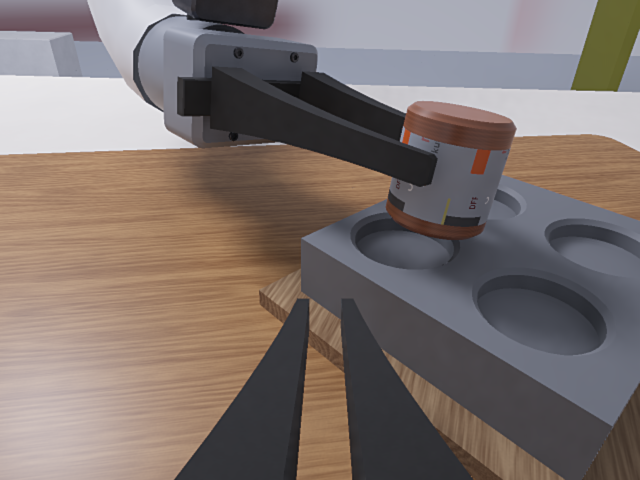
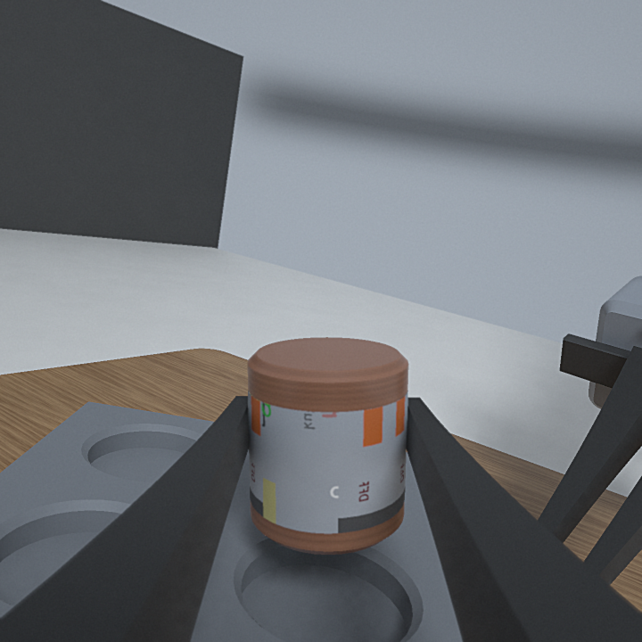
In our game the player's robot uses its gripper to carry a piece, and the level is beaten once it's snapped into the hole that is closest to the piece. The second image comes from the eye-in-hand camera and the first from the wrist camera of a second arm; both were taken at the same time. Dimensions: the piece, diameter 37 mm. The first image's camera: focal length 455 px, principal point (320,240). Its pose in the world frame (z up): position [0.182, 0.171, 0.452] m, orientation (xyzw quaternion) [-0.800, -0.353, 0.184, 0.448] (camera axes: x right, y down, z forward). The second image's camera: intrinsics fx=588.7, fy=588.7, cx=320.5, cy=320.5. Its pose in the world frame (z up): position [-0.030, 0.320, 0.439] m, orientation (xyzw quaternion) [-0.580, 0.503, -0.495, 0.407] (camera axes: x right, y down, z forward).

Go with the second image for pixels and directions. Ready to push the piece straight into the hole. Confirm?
No. Swing the piece's rear end 9° right, pivoting on its bottom. Shift the piece 3 mm right and 10 mm towards the camera. Then slide it straight in.
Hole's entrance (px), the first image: (404,237)
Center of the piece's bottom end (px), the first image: (432,220)
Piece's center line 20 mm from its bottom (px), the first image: (446,170)
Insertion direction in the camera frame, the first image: [-0.02, 0.85, 0.53]
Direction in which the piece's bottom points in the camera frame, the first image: [-0.14, 0.89, 0.43]
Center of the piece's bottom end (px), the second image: (327,516)
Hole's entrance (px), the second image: (328,585)
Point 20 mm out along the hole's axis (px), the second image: (343,505)
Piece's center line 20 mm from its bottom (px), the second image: (327,438)
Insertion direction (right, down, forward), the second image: [-0.16, 0.97, 0.18]
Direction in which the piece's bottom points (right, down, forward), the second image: [0.00, 0.98, 0.18]
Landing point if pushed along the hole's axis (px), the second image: (319,558)
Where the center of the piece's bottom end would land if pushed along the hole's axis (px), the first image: (428,246)
